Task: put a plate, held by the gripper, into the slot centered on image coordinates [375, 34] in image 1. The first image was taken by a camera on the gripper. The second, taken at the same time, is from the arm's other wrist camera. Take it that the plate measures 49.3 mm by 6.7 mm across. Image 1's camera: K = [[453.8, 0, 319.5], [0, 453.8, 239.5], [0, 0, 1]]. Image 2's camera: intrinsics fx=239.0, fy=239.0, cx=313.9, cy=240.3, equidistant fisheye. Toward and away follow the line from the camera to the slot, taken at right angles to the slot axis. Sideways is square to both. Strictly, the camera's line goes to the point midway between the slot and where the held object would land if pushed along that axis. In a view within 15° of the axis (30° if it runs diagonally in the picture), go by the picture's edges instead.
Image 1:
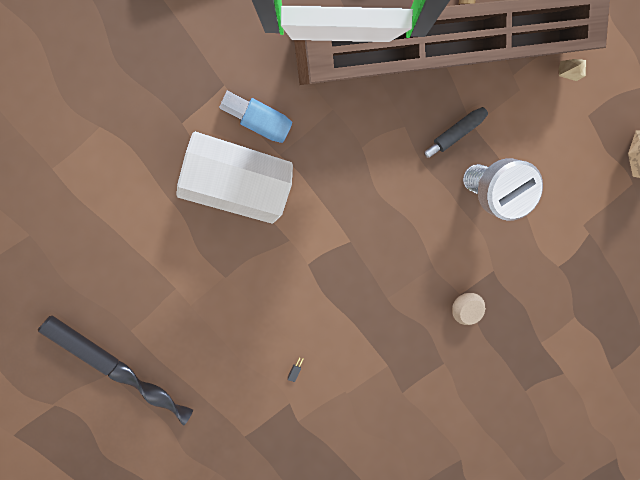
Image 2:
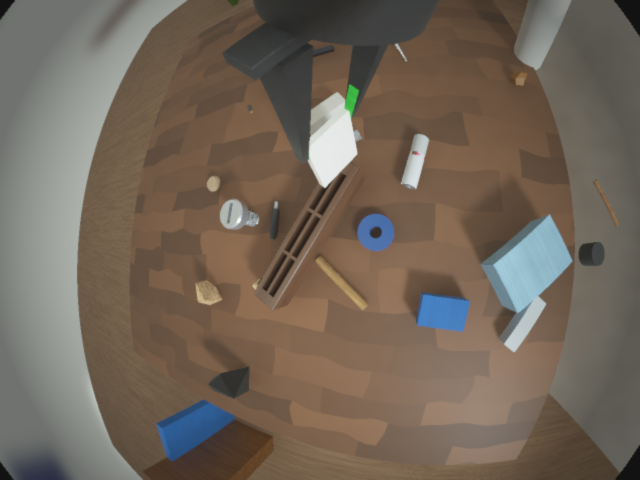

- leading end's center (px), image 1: (340, 33)
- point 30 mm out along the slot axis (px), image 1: (394, 26)
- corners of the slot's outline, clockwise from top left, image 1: (330, 31), (418, 22), (418, 37), (332, 46)
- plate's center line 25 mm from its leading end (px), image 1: (342, 28)
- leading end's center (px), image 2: (339, 168)
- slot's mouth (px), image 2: (331, 193)
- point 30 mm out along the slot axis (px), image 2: (322, 185)
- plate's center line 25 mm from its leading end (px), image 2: (334, 154)
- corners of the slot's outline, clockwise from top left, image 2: (340, 172), (346, 175), (322, 215), (316, 212)
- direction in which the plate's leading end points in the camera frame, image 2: [0.25, 0.25, 0.93]
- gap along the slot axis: 18.4 mm
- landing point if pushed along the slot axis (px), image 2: (343, 174)
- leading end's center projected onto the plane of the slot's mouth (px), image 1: (332, 38)
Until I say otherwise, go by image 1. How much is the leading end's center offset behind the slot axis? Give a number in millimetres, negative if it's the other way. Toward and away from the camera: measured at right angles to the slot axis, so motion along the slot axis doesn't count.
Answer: -23.0
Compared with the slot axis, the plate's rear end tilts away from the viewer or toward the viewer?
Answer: toward
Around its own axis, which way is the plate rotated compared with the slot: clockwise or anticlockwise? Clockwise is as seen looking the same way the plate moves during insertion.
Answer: clockwise
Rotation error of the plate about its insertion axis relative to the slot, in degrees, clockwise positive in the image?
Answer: +7.9
